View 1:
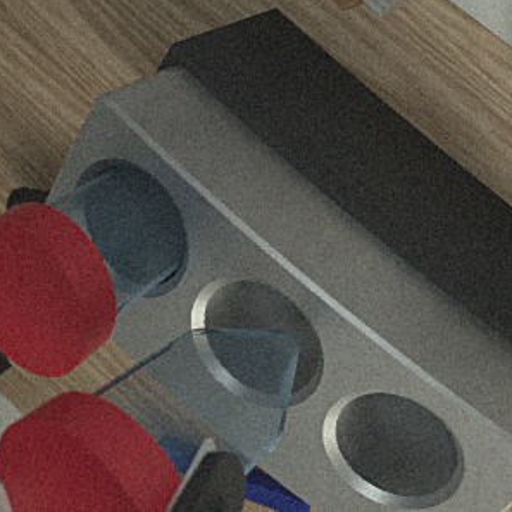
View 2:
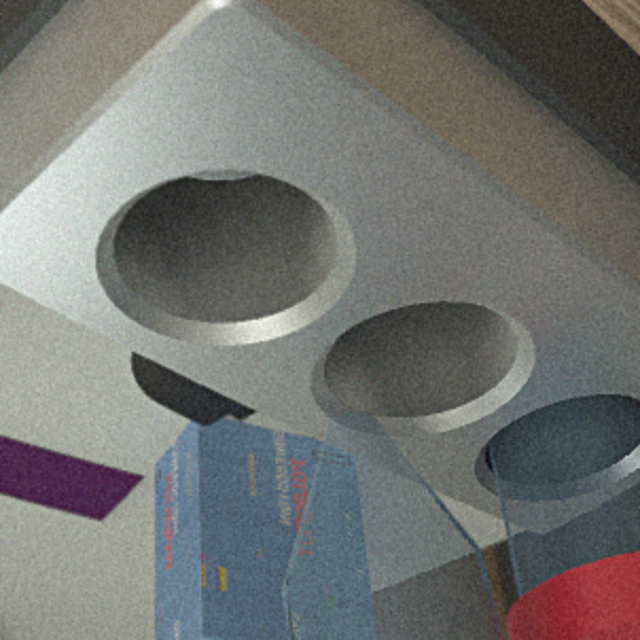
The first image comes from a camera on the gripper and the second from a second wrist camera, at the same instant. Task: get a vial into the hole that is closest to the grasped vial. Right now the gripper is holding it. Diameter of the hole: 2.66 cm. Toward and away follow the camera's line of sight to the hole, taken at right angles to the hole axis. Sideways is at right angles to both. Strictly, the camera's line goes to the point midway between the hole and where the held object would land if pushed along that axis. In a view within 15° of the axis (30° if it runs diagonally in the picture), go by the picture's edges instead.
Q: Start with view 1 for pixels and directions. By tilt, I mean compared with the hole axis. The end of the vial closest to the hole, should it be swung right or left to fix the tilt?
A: It should be swung left.

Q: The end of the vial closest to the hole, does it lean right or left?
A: It leans right.

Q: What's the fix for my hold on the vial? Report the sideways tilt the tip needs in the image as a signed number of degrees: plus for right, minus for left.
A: -6.4°

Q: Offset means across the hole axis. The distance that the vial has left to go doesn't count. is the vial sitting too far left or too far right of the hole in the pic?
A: too far right

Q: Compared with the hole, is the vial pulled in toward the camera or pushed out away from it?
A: Pulled in

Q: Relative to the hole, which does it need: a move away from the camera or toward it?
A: away

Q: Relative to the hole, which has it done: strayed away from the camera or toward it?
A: toward
